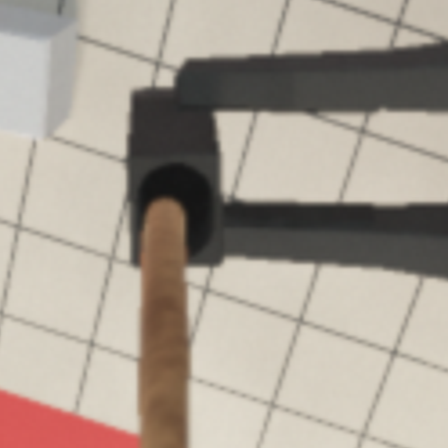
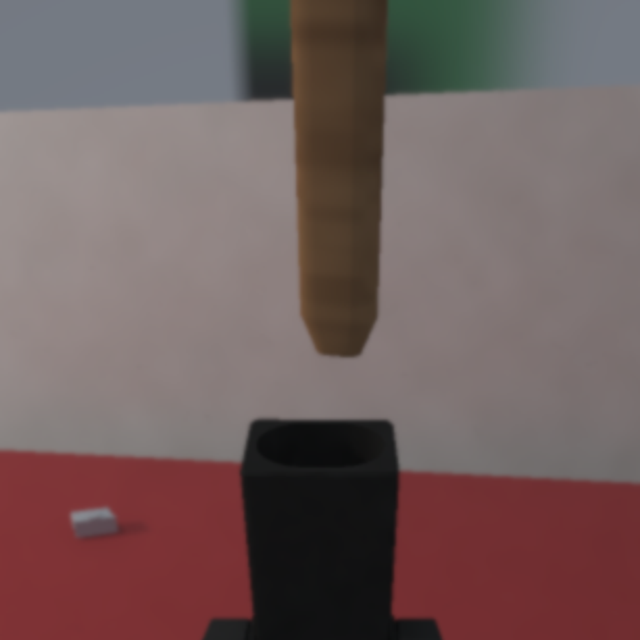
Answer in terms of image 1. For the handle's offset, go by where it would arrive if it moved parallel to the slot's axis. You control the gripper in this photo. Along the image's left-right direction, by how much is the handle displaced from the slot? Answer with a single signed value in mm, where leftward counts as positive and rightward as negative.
+2.0 mm
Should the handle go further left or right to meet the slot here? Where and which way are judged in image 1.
right
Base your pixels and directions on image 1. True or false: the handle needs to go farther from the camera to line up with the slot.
True
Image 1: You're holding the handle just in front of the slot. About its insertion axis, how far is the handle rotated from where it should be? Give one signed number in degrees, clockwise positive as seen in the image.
+14.9°
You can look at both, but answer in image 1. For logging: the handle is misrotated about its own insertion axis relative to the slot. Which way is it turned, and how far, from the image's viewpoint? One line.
clockwise 14.9 degrees
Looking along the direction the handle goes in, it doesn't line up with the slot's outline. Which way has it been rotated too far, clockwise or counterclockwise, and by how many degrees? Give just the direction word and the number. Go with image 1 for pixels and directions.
clockwise 14.9
